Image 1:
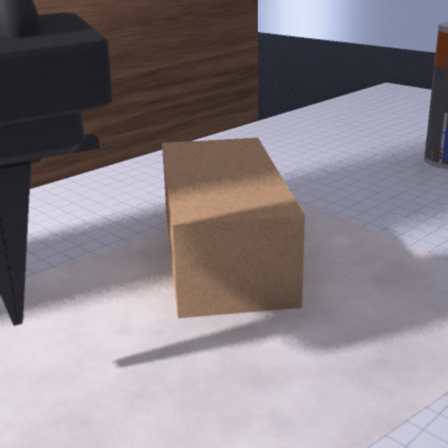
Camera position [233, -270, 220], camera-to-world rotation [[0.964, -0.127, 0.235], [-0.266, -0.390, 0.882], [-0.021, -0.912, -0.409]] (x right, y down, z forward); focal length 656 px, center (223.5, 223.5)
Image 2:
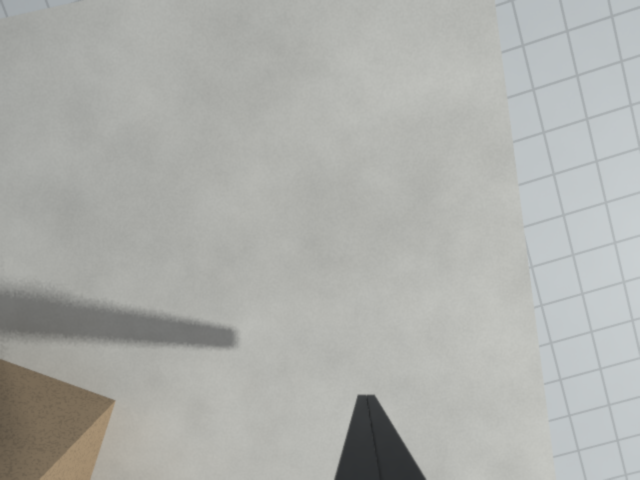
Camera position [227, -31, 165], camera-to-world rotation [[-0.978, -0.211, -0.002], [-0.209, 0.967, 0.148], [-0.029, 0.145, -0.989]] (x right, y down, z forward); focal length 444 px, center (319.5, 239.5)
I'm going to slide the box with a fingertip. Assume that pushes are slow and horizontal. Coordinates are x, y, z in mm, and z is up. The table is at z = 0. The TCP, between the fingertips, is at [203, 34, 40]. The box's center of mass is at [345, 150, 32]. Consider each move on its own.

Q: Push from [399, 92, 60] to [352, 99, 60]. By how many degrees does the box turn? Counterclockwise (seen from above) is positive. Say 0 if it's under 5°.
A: -14

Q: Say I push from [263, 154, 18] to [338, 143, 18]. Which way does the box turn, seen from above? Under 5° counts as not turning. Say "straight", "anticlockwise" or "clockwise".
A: anticlockwise

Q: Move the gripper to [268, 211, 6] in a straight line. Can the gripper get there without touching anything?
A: Yes

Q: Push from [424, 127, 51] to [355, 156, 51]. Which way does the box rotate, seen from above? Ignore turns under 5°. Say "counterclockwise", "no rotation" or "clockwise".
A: counterclockwise

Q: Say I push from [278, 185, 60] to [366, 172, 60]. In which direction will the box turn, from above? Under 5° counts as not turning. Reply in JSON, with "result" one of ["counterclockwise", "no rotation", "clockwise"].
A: {"result": "clockwise"}

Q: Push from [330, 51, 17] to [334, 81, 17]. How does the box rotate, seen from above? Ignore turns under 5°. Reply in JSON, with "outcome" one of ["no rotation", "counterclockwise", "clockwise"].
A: {"outcome": "no rotation"}

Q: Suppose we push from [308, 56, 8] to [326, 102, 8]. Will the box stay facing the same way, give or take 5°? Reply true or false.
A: true

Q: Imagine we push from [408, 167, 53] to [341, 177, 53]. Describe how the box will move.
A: It slides, and turns counterclockwise by about 25° (seen from above).

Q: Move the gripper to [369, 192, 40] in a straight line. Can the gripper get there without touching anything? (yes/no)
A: no

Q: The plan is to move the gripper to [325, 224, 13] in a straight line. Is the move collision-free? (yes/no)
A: no

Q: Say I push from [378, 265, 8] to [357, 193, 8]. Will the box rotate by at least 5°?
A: No.

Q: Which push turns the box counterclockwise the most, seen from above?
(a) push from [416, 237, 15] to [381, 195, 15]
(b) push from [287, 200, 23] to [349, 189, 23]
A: (a)

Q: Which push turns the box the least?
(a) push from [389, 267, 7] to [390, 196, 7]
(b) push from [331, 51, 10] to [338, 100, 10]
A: (b)

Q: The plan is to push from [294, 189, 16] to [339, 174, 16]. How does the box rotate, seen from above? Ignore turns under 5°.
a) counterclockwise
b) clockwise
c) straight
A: b

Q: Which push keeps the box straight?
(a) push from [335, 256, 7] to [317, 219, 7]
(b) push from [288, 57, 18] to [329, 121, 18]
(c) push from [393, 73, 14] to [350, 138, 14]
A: (b)

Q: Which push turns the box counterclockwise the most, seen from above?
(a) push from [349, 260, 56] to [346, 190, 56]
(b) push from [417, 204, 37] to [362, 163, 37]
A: (b)
